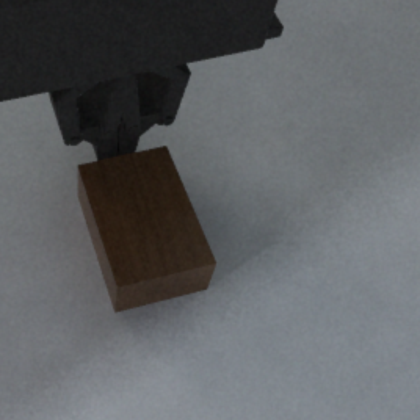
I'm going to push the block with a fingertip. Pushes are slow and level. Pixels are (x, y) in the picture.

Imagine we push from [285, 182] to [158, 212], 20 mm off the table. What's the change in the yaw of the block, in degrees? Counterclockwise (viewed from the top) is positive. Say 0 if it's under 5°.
0
